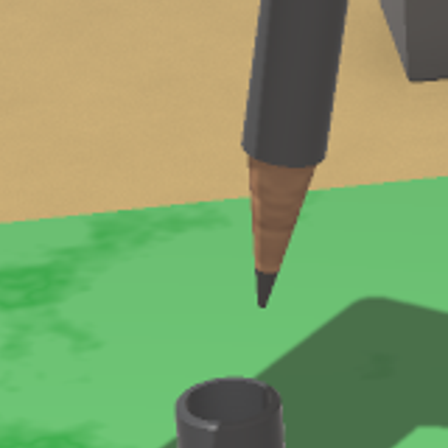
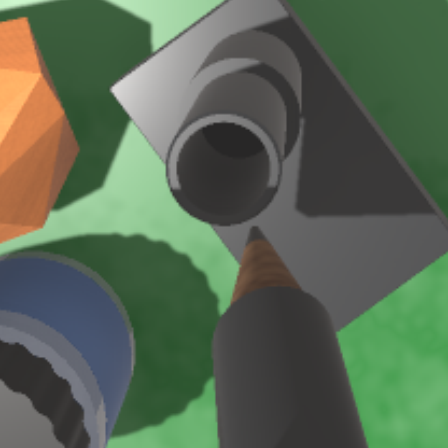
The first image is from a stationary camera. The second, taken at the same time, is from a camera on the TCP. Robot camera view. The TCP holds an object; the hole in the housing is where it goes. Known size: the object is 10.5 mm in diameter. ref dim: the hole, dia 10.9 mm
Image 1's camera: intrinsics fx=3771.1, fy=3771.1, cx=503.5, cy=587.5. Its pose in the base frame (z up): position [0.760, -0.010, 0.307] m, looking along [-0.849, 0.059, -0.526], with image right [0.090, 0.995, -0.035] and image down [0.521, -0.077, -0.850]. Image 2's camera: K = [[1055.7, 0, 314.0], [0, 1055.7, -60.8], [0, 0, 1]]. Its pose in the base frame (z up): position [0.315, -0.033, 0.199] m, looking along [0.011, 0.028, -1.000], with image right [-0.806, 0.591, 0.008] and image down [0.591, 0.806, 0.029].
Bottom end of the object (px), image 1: [261, 305]
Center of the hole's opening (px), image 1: [227, 401]
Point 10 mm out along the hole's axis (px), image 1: [221, 330]
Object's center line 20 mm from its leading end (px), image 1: [282, 159]
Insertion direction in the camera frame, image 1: [0.04, 0.85, 0.53]
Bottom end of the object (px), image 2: [254, 230]
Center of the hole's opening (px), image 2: [223, 168]
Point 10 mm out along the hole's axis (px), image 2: [216, 192]
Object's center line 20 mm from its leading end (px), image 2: [272, 334]
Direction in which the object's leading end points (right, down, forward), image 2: [-0.13, -0.18, 0.98]
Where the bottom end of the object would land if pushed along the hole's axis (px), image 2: [259, 197]
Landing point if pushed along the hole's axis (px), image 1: [268, 392]
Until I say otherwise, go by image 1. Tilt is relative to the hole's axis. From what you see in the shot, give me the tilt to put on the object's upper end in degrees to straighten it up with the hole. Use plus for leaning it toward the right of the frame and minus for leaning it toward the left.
-11°
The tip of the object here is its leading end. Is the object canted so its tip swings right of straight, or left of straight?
Left
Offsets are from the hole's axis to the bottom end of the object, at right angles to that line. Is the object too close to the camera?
No.
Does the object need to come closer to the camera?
Yes.
